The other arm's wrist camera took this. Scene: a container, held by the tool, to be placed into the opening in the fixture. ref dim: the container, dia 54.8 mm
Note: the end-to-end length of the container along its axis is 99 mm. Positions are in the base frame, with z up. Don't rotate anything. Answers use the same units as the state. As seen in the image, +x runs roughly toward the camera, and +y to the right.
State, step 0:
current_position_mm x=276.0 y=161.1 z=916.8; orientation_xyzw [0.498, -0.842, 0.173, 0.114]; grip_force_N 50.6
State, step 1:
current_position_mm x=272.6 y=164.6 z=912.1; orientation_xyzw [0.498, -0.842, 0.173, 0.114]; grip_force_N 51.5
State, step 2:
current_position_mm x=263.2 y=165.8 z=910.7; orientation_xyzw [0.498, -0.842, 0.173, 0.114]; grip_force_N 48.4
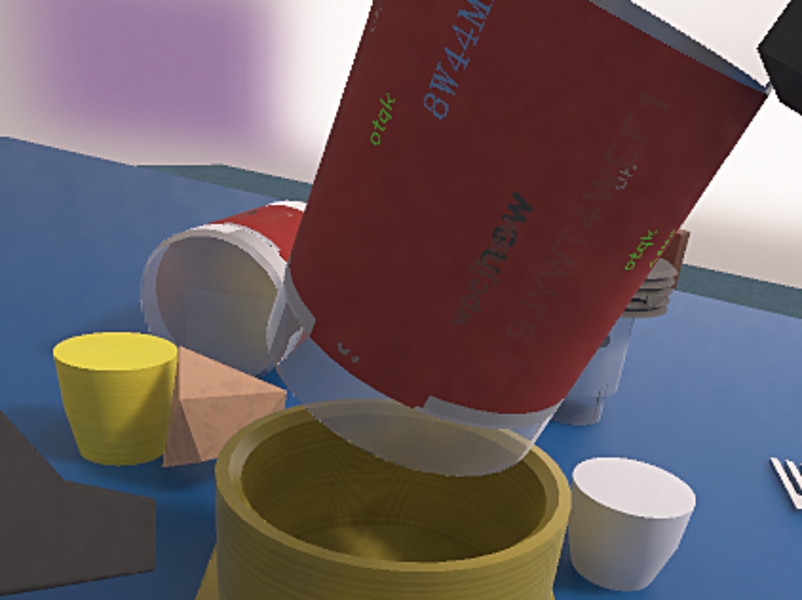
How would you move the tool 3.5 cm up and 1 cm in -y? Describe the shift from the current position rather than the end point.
x=0.0 y=-10.0 z=35.0

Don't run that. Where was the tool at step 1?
x=272.6 y=164.6 z=912.1

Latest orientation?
[0.498, -0.842, 0.173, 0.114]
